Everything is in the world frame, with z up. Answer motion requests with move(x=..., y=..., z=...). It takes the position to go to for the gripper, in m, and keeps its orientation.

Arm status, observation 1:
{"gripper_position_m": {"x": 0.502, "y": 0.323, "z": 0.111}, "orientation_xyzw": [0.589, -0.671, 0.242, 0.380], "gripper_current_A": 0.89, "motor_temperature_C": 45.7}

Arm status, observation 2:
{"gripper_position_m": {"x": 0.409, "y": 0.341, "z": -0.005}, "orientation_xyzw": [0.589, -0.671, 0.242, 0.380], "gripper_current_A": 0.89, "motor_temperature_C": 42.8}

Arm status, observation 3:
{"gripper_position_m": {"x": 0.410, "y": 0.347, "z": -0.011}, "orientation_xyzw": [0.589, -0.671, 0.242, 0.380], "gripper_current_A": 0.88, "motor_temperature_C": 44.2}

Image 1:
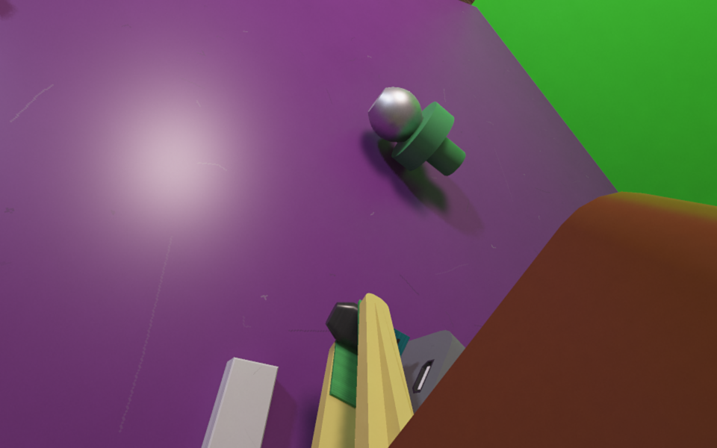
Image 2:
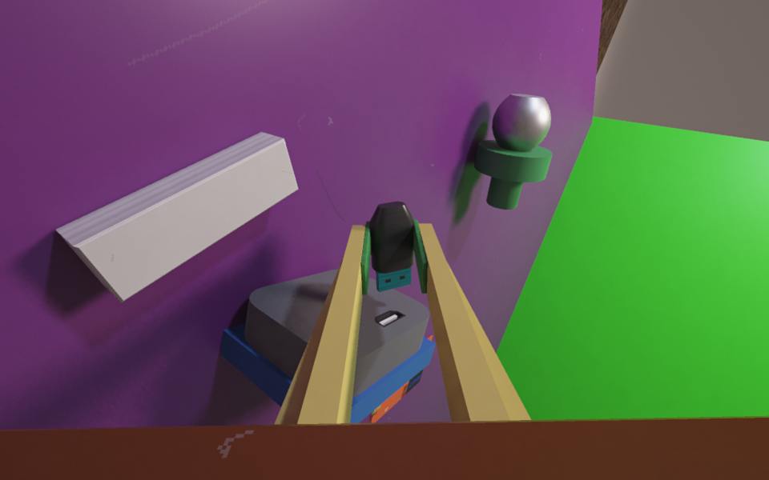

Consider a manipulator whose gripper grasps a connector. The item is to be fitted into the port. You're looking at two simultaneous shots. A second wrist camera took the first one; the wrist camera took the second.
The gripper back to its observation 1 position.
move(x=0.502, y=0.323, z=0.111)
